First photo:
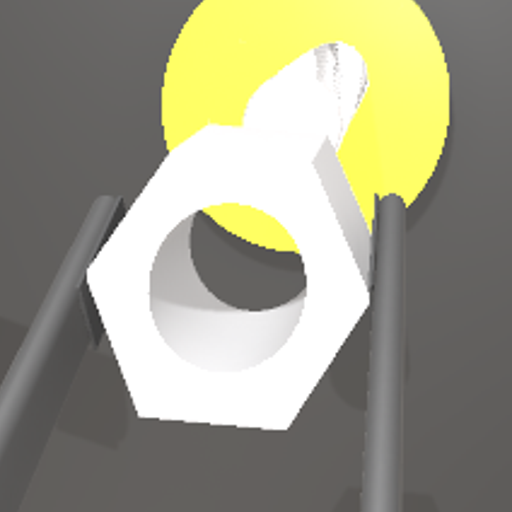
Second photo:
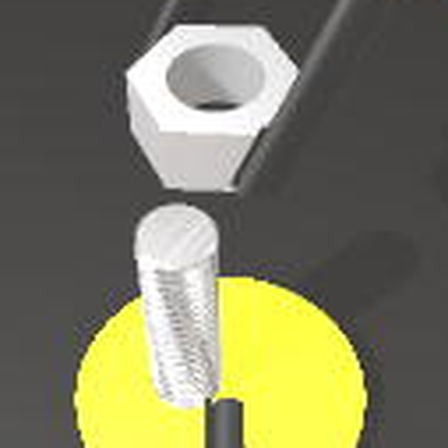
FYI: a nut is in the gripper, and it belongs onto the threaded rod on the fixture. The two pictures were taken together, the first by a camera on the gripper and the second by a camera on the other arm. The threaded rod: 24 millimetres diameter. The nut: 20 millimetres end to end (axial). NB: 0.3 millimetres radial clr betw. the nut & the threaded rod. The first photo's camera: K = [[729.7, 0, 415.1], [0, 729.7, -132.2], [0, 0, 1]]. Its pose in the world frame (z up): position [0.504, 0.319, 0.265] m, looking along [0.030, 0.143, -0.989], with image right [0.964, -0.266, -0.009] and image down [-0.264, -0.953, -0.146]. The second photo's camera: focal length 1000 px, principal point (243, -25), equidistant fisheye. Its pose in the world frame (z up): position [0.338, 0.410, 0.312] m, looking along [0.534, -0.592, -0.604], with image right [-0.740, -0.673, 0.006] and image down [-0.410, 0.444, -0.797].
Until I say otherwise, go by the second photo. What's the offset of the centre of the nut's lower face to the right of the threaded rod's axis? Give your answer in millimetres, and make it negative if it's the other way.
+11.8
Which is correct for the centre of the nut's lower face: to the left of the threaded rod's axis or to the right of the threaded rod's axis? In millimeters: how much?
11.8 mm right
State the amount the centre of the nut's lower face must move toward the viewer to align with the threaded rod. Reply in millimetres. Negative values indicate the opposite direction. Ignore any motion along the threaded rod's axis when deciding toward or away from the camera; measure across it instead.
+6.2
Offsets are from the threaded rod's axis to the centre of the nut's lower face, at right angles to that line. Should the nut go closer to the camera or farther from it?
Closer
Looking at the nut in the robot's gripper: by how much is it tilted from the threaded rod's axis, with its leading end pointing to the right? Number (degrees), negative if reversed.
0
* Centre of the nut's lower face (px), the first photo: (257, 238)
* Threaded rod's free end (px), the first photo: (292, 125)
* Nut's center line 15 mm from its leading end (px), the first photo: (236, 272)
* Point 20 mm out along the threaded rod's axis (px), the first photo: (274, 145)
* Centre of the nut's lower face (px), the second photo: (216, 134)
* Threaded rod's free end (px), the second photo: (176, 234)
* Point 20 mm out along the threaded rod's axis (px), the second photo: (173, 187)
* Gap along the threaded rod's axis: 33.0 mm
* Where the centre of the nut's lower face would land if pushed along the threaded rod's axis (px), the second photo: (217, 215)
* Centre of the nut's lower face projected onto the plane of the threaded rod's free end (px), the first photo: (289, 186)
